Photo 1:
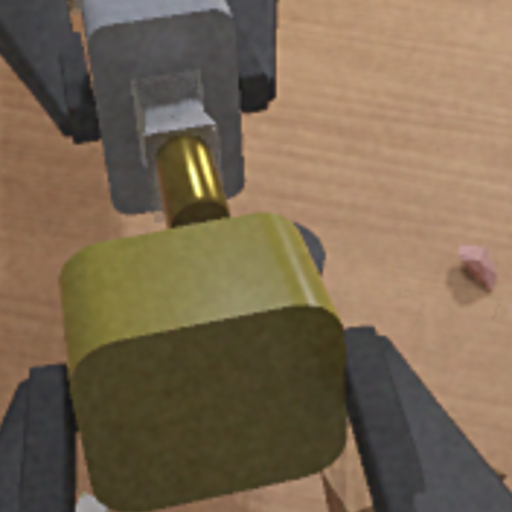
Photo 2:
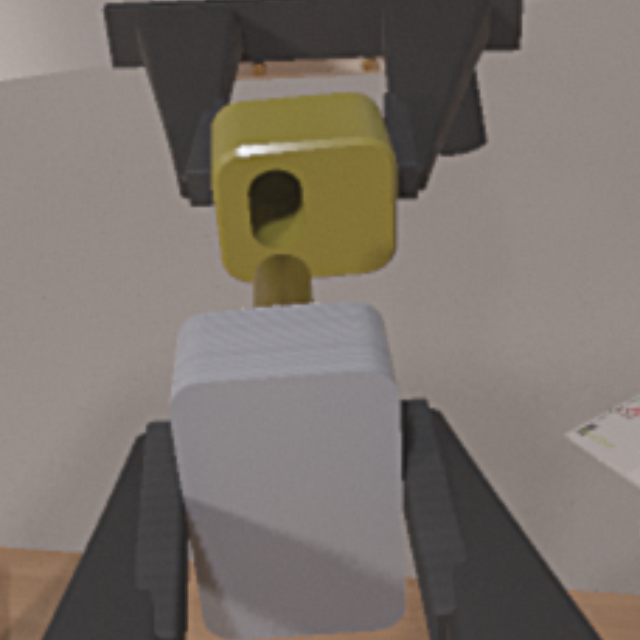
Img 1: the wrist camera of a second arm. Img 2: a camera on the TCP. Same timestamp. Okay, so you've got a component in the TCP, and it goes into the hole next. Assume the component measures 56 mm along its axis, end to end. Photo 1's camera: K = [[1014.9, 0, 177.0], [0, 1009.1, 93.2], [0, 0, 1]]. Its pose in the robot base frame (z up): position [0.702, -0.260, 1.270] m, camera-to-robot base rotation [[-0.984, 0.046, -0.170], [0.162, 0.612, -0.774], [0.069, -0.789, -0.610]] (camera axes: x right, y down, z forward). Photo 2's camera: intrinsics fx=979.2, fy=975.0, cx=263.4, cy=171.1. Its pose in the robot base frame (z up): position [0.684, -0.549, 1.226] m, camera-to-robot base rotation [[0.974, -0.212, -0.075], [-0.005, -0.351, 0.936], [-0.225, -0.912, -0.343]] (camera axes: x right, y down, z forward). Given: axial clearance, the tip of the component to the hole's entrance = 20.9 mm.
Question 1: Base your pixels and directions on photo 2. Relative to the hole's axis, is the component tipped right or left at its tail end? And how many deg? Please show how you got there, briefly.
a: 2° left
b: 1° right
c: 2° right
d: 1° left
Tip at (283, 294)
50 mm back along its center line: (293, 487)
If it were straight, that would be at (303, 501)
The difference has a component of 9.1 px left
At about 6.91 px/mm, that's 9.1 / 6.91 = 1.3 mm
Its tail end leans asin(1.3 / 50) = 1° that way, so its tip points right
So: d
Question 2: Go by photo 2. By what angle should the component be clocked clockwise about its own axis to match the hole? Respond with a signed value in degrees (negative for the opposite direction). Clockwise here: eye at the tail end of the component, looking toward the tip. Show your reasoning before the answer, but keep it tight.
Across its tip, its midline runs from (256, 296) to (311, 292)
Matched to the hole, that would run from (256, 296) to (311, 292)
So it's rolled about 0°
So: 0
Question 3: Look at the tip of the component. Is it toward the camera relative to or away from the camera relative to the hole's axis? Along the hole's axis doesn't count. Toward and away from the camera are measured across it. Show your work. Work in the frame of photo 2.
Photo 2: tip at (283, 294), hole at (276, 210)
Photo 1: tip at (202, 240), hole at (223, 290)
Let g be the gap along the axis, d the offset away from photo 2's camera, and s the offset to the right in photo 2
s ≈ -0.3 mm
In photo 2 it looks 16.1 mm out along the axis: 0.53 g + 0.85 d = 16.1
In photo 1 it looks 9.4 mm out along the axis: 0.66 g - 0.74 d + 0.13 s = 9.4
Solving: g = 20.9 mm, d = 5.9 mm
So: Away
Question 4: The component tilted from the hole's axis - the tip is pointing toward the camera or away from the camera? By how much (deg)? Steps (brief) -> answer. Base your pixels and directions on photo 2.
Tip at (283, 294)
50 mm back along its center line: (293, 487)
If it were straight, that would be at (303, 501)
The difference has a component of 14.5 px toward the camera
At about 4.82 px/mm, that's 14.5 / 4.82 = 3.0 mm
Its tail end leans asin(3.0 / 50) = 3° that way, so its tip points away from the camera
So: Away, 3°
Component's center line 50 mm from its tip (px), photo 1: (163, 92)
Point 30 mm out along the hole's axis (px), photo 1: (189, 185)
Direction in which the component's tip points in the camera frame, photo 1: [0.15, 0.53, -0.84]
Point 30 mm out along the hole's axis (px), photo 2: (285, 298)
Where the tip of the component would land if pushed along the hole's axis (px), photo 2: (277, 233)
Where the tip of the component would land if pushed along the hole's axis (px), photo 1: (228, 318)
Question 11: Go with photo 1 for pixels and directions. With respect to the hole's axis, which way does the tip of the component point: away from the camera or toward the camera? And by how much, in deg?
Away, 3°
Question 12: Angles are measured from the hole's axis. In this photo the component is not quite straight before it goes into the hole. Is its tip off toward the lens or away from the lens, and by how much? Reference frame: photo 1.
Away from the lens, 3°
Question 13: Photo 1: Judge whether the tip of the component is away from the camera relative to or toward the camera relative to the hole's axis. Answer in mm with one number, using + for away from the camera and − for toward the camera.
5.9
